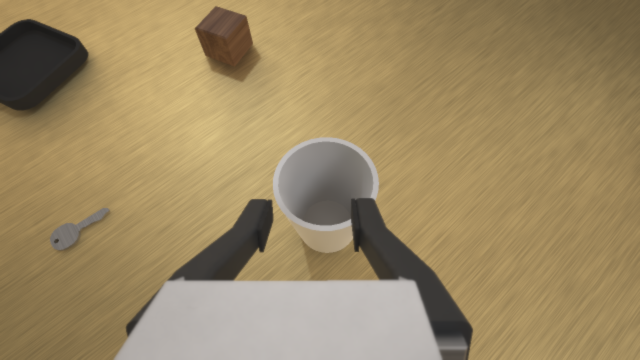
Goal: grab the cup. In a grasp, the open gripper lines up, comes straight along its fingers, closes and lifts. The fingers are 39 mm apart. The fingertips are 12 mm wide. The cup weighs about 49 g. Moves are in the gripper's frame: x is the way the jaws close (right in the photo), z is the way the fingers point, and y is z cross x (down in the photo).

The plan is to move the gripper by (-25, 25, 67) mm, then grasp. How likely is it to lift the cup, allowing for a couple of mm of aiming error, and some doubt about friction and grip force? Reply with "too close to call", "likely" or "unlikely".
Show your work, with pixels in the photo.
Open fingertips: (254, 199) and (309, 199)
Their height above the table: 56 mm
Way in: a finger hits the cup at (326, 230).
Answer: unlikely

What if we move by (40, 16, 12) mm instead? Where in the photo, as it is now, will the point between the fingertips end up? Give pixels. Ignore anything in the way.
(387, 225)

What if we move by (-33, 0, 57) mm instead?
(265, 170)
